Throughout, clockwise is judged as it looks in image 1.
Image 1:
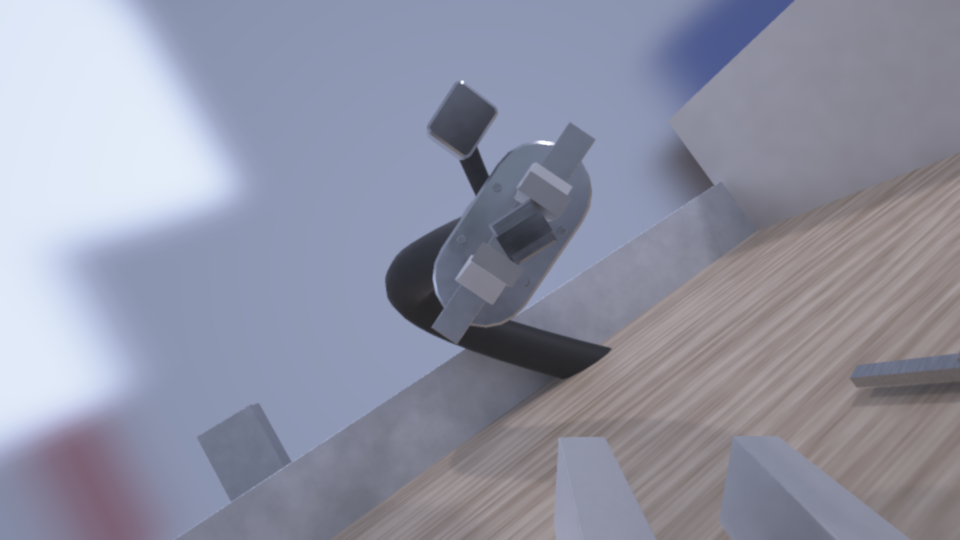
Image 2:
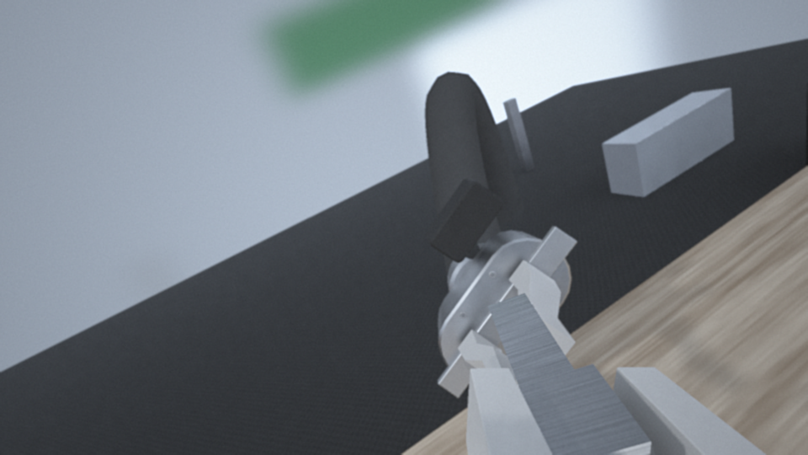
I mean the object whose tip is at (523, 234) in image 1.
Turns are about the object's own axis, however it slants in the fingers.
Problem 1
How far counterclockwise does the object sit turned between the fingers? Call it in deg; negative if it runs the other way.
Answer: -24
